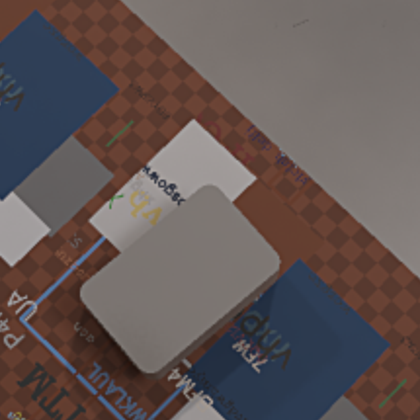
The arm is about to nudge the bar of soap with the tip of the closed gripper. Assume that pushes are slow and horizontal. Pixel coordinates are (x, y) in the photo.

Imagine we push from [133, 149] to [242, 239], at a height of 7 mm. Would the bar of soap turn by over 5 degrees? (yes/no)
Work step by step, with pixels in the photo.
In the photo, it goes mostly right.
The center of mass is at [181, 282].
The push's line passes above the center of mass.
Pushing right, above the center of mass, turns it clockwise.
Answer: yes
